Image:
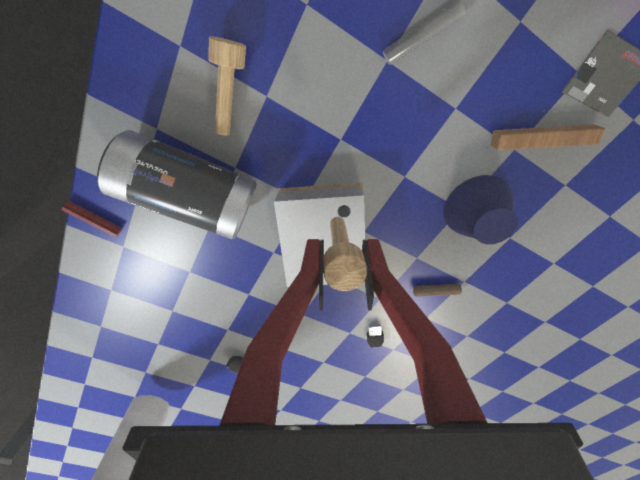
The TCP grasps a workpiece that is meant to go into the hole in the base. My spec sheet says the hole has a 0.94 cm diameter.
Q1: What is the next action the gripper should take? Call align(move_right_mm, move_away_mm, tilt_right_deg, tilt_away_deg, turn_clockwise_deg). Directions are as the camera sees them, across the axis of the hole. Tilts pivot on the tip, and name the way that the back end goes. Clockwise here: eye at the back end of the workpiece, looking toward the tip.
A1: align(5.0, 4.9, -3, -2, 0)
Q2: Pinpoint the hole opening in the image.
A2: (344, 211)
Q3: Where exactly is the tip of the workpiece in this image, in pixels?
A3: (337, 223)
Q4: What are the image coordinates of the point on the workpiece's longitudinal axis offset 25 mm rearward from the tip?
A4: (340, 244)
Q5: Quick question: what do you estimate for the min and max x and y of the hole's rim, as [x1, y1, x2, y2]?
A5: [337, 205, 350, 217]
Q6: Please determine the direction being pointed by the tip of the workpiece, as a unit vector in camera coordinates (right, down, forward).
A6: [-0.06, -0.44, 0.89]
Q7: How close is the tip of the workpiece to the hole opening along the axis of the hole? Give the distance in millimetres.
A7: 30.6 mm
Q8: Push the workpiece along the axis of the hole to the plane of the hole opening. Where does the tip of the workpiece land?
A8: (336, 205)
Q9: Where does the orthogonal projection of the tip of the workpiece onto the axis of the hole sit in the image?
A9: (346, 230)
